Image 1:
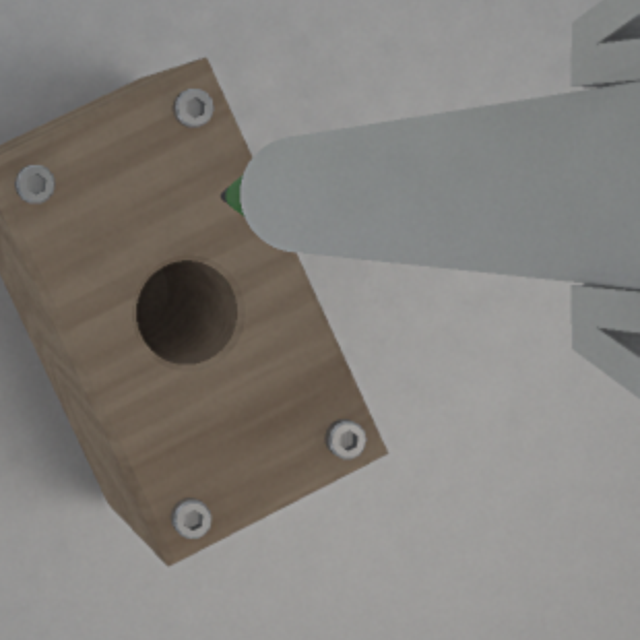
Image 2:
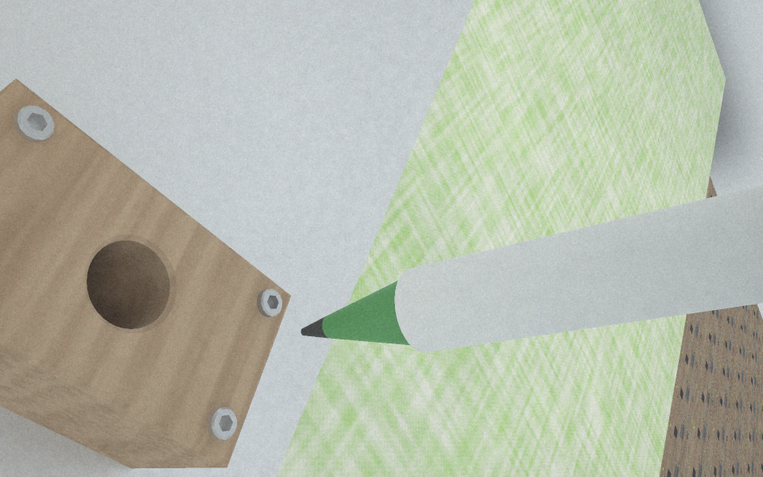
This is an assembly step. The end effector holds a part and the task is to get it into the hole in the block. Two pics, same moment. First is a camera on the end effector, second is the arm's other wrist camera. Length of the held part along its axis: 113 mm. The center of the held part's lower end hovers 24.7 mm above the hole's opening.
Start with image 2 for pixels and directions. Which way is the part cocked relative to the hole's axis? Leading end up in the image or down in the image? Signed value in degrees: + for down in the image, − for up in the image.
0.0
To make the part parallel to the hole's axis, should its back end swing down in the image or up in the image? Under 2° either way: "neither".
neither
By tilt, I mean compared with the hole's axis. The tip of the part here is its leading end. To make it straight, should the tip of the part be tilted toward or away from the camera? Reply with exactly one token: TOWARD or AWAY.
AWAY
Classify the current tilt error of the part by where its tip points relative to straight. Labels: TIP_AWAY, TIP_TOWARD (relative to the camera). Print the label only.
TIP_TOWARD
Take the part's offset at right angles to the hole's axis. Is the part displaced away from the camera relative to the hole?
Yes
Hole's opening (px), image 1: (188,313)
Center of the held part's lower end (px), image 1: (224,196)
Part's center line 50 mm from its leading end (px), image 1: (460,190)
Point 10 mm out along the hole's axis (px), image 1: (215,322)
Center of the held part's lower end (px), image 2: (303,331)
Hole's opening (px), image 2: (133,283)
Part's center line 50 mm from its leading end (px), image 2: (641,267)
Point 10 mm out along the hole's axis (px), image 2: (168,271)
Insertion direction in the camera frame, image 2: [-0.77, 0.22, 0.60]
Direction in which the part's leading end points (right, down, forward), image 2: [-0.80, 0.22, 0.56]
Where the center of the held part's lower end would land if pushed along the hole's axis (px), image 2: (203,350)
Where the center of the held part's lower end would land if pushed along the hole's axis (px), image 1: (157,194)
